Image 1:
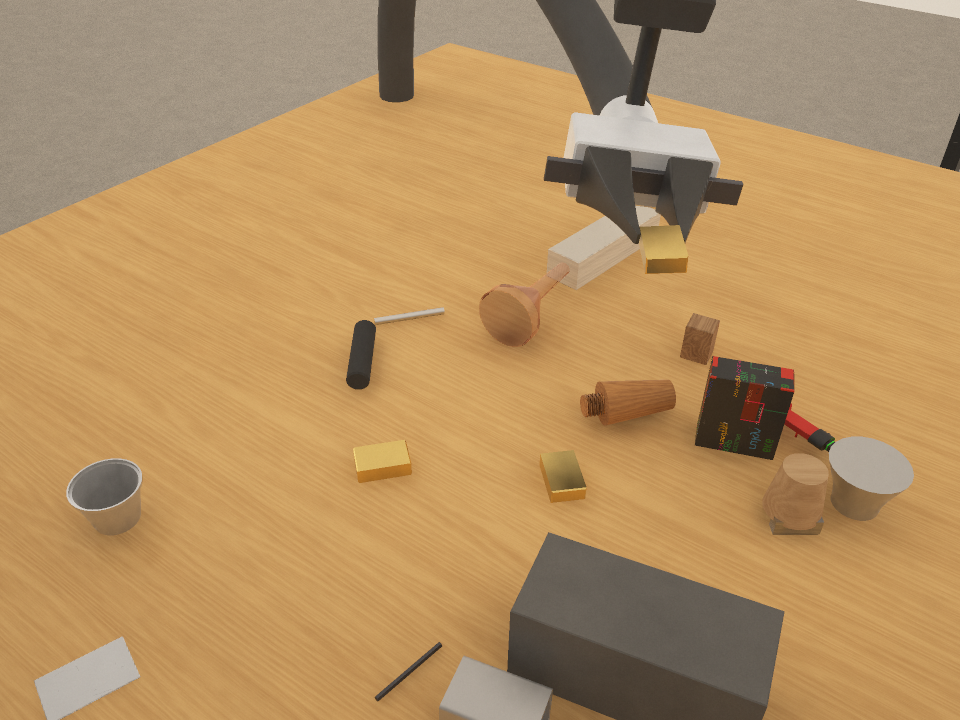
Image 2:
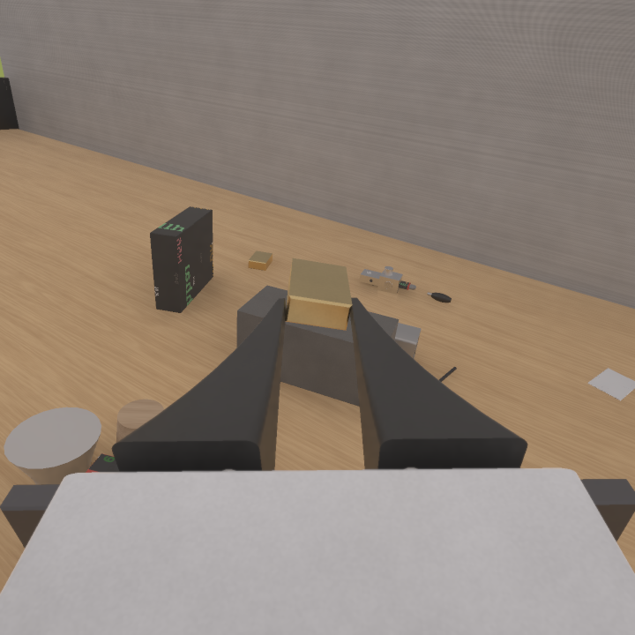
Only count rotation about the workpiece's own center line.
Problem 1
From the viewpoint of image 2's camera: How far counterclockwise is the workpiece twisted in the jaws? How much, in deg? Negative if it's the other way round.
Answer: -11
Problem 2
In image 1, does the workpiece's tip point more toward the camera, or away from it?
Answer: Toward
